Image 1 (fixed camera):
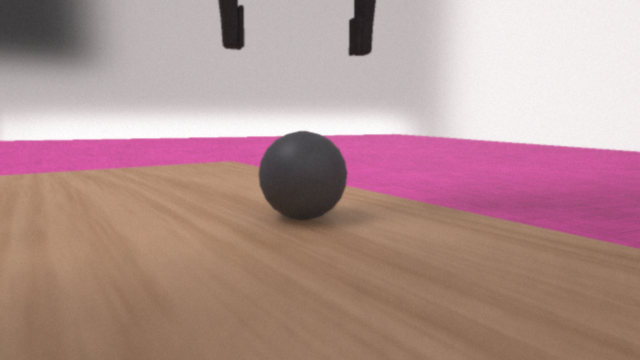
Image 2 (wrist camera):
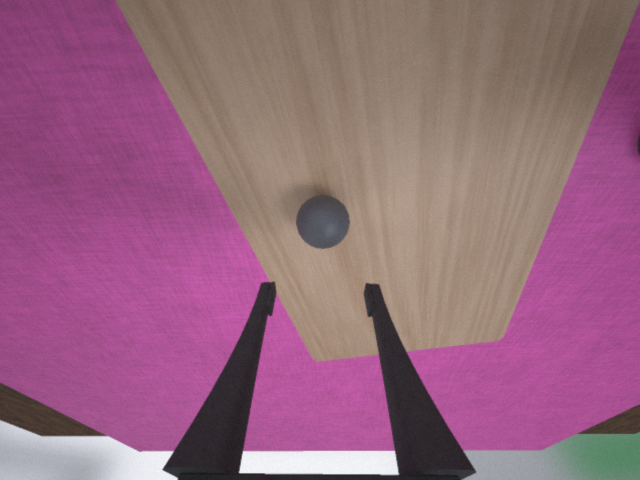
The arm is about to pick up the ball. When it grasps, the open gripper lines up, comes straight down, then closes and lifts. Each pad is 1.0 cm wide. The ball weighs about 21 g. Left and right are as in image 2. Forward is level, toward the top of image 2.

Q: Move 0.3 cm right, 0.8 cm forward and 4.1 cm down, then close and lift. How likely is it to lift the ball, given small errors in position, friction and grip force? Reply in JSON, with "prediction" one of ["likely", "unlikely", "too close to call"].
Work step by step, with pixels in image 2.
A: Open fingertips: [287, 235] and [361, 236]
Their height above the table: 3.6 cm
Way in: clear.
The fingers overlap it by 0.4 cm from their tips.
They meet a corner or a slope.
That's too steep for friction to hold.
Answer: {"prediction": "unlikely"}
